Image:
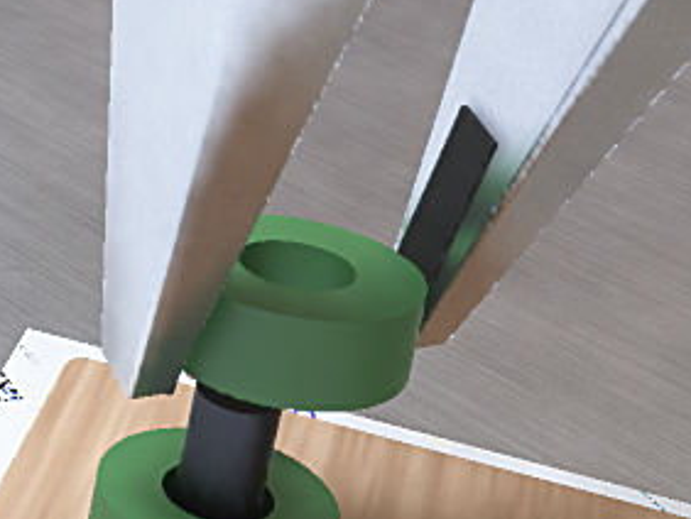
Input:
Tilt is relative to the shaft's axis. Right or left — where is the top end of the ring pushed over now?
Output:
It is pushed over to the left.
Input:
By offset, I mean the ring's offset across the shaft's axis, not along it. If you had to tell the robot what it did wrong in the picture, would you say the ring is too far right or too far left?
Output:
I'd say it's too far right.
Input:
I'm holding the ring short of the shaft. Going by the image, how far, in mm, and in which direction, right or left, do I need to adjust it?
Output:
3.8 mm, left
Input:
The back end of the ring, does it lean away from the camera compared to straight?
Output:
Yes
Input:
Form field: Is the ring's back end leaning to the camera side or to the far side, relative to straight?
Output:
The back end leans 3° to the far side.
